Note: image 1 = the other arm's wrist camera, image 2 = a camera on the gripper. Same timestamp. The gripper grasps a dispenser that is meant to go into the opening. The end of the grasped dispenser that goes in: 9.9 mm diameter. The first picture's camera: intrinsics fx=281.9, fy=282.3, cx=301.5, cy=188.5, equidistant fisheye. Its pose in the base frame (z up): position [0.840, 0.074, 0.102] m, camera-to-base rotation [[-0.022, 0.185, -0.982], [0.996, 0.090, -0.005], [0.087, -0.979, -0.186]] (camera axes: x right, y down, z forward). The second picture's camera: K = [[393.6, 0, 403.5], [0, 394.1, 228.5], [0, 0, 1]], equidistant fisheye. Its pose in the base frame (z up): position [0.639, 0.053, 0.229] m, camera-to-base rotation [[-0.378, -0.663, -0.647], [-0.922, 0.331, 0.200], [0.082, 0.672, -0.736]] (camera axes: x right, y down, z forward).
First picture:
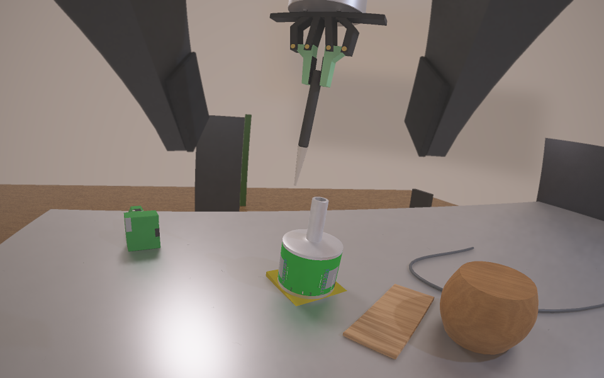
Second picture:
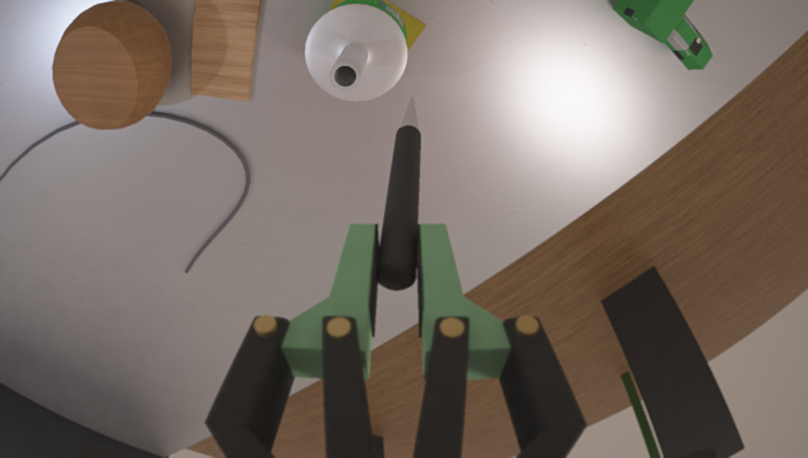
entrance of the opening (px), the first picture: x=320, y=199
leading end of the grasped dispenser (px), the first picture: x=295, y=185
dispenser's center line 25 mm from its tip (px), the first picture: x=299, y=161
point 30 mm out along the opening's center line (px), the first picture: x=325, y=168
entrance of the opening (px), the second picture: x=345, y=76
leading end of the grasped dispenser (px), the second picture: x=412, y=98
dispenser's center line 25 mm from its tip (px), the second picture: x=410, y=119
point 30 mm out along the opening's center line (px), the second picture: x=335, y=97
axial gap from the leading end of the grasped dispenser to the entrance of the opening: 3.5 mm
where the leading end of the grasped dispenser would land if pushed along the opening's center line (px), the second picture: x=411, y=95
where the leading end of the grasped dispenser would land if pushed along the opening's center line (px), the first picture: x=294, y=189
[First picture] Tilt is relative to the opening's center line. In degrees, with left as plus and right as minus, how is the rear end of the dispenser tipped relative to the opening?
-3°
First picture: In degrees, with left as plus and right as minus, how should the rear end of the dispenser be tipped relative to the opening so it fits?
+3°
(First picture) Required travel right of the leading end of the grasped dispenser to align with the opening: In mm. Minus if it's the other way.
26.4
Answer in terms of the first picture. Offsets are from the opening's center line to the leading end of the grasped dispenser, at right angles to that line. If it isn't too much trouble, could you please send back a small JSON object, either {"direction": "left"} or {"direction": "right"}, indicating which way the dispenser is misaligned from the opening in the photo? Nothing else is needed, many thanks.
{"direction": "left"}
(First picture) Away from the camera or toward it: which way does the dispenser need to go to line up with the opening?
toward
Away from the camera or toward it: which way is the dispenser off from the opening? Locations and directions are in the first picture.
away
